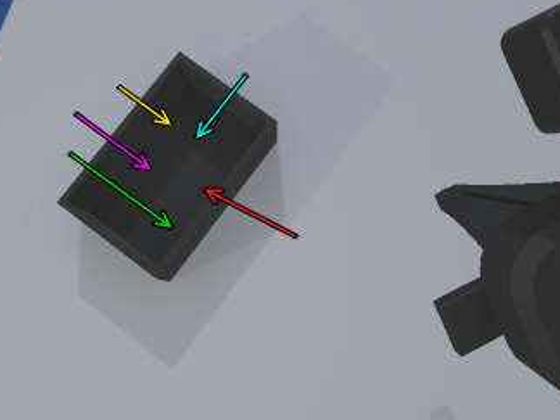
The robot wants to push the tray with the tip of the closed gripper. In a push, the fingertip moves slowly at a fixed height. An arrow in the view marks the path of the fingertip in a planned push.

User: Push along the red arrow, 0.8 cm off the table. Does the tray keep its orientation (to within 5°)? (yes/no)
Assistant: yes
